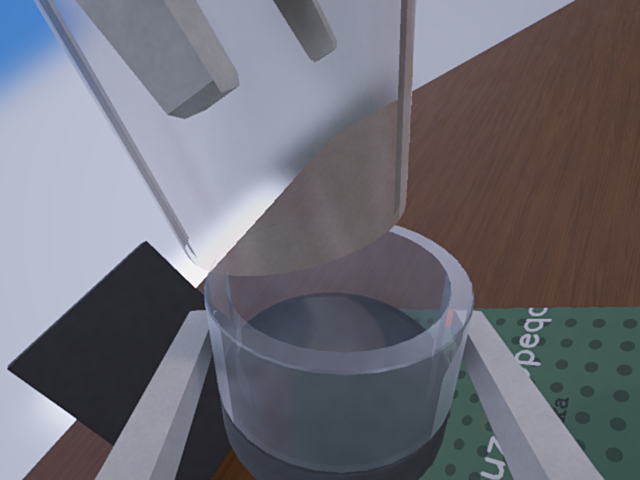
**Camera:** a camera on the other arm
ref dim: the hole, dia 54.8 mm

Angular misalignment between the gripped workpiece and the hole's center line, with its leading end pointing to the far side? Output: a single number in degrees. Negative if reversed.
-2.0
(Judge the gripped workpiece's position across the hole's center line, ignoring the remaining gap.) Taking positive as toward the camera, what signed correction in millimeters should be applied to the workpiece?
+2.1 mm
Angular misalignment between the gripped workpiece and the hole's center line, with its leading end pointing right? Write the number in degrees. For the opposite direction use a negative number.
11.4
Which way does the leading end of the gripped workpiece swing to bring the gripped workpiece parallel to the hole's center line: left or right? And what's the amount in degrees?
11.4° left
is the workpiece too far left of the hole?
yes
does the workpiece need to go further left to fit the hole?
no
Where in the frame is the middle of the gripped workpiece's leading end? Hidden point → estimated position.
(294, 214)
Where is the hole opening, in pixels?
(337, 271)
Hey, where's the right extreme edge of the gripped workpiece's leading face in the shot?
(403, 194)
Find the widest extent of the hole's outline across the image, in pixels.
225
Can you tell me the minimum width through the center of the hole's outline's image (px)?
128
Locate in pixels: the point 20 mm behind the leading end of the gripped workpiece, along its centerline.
(273, 131)
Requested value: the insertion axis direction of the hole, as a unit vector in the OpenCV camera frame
[0.00, 0.89, 0.46]
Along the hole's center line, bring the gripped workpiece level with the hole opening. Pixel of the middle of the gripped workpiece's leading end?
(295, 267)
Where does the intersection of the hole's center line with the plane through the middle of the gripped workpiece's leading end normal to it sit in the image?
(338, 218)
